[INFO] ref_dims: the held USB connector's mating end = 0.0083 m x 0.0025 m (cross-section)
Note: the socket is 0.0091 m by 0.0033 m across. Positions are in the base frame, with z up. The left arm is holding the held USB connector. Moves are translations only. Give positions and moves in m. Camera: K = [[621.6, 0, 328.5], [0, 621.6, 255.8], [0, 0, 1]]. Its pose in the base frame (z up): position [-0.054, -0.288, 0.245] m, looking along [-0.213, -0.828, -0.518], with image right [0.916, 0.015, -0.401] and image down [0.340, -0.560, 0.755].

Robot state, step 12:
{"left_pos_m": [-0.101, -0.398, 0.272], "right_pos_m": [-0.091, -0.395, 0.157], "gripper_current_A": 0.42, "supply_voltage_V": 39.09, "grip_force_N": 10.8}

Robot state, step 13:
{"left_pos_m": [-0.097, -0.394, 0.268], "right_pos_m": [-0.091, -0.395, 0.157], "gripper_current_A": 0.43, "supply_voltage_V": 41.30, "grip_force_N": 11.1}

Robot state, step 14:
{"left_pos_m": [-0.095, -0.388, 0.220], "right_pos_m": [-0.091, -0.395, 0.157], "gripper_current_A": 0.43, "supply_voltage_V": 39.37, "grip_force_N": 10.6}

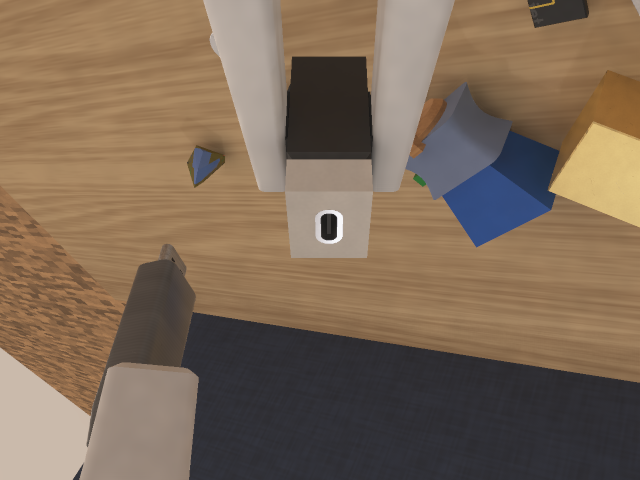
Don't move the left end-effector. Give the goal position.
[-0.095, -0.388, 0.220]
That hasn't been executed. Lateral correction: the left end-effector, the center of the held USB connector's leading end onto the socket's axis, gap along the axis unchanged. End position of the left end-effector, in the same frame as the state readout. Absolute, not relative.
[-0.066, -0.380, 0.207]
